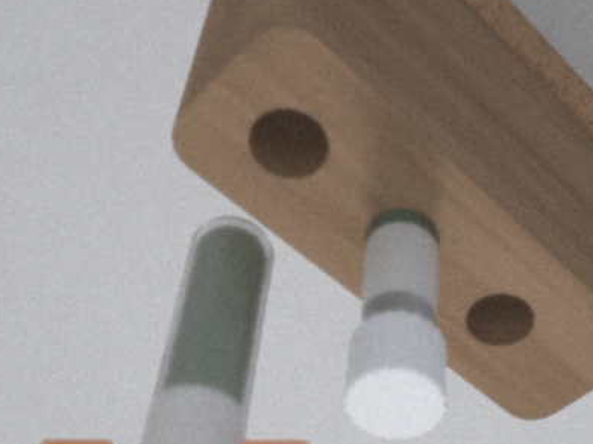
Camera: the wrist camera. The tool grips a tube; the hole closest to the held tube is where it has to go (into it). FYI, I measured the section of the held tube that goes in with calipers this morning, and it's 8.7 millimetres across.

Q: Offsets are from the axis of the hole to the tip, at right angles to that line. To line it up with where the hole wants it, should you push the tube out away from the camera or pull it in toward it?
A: Pull in
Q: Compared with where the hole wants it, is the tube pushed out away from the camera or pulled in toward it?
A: Pushed out
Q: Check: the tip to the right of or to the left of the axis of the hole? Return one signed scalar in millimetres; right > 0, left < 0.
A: -4
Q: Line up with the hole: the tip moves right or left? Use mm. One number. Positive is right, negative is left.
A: +4
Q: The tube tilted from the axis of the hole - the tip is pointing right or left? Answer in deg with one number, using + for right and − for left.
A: 0
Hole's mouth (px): x=288, y=144
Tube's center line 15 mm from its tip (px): x=213, y=343
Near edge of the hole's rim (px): x=295, y=109
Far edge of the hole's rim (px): x=282, y=177
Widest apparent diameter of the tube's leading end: 76 px
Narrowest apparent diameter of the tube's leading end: 58 px
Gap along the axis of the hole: 17 mm
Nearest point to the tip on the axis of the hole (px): x=273, y=237
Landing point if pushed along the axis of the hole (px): x=252, y=153
